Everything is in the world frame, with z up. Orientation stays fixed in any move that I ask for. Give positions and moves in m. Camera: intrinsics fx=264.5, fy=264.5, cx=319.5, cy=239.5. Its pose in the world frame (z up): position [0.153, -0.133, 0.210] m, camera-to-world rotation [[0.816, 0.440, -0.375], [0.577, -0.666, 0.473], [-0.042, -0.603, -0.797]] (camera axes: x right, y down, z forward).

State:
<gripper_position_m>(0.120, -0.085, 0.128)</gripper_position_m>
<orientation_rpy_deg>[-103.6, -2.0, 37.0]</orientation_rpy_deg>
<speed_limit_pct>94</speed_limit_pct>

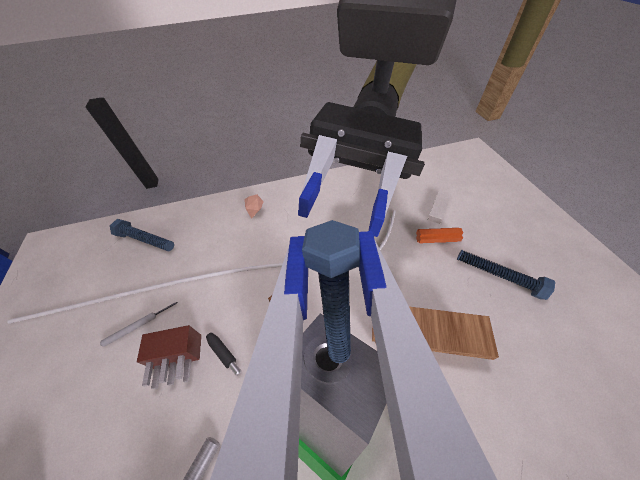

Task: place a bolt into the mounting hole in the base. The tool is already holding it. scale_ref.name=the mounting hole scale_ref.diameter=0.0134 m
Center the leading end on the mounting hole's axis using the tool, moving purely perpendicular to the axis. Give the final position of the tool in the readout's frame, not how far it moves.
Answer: (0.115, -0.086, 0.128)
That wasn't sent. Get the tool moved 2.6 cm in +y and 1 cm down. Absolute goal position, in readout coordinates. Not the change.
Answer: (0.120, -0.059, 0.118)
